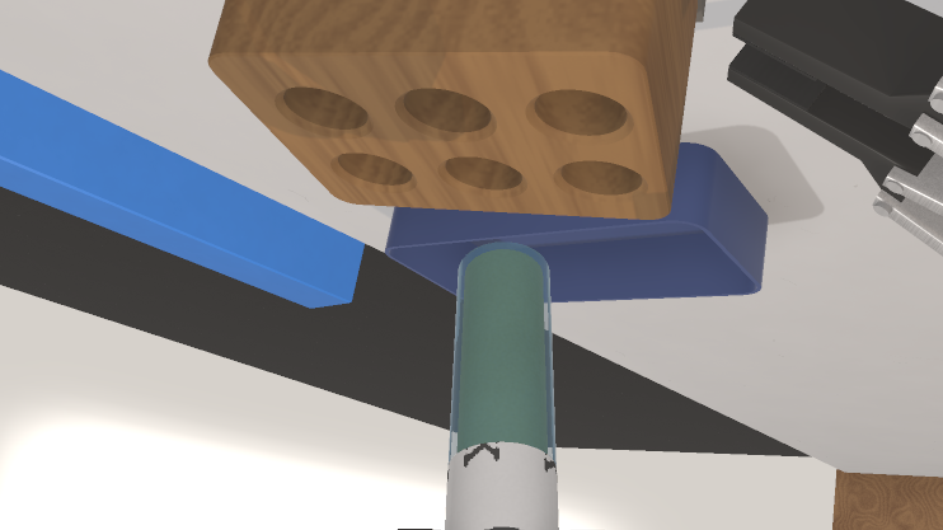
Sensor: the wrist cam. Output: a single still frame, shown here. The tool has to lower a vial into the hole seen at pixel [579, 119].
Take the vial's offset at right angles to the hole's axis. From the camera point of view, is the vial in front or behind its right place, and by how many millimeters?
In front, 12 mm
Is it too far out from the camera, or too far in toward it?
Too far in toward the camera, 12 mm.
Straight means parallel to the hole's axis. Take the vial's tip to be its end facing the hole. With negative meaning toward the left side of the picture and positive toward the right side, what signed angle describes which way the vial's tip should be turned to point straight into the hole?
+8°
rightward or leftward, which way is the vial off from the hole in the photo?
leftward
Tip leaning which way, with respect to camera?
Away from the camera.
